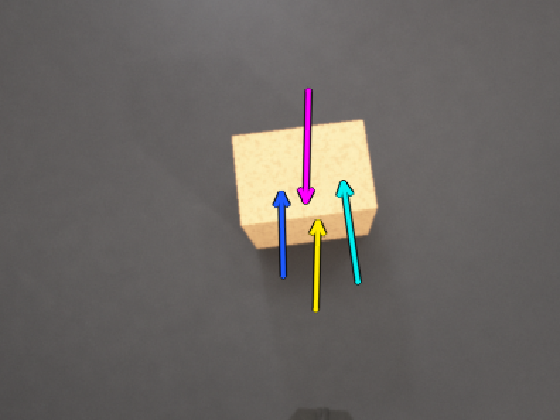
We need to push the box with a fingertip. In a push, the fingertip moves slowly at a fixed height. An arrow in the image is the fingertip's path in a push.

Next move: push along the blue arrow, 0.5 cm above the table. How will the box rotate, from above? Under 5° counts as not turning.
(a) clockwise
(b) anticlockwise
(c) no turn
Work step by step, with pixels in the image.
The push goes from (283, 276) to (281, 193).
In the image, it goes mostly up.
The center of mass is at (305, 189). Projected to the push's height, it's at (307, 202).
The push's line passes left of the center of mass.
Pushing up, left of the center of mass, turns it clockwise.
Answer: a
